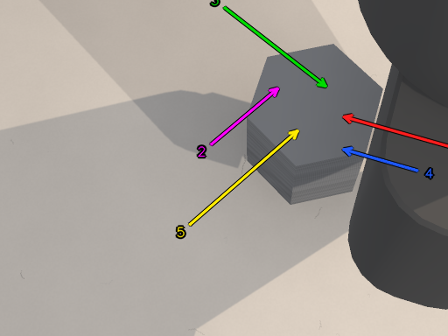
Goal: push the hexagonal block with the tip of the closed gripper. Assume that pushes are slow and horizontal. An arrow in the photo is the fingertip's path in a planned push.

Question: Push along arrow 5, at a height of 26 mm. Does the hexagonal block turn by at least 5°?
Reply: No
